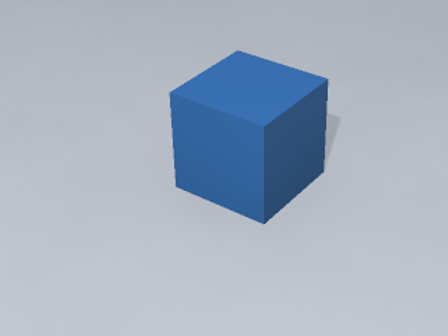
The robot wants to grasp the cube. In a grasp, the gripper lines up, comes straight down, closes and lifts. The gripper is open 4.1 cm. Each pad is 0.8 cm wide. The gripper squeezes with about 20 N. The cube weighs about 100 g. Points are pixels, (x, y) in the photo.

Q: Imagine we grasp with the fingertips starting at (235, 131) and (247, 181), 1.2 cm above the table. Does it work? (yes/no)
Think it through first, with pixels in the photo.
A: Way in: a finger hits the cube at (256, 109).
Answer: no
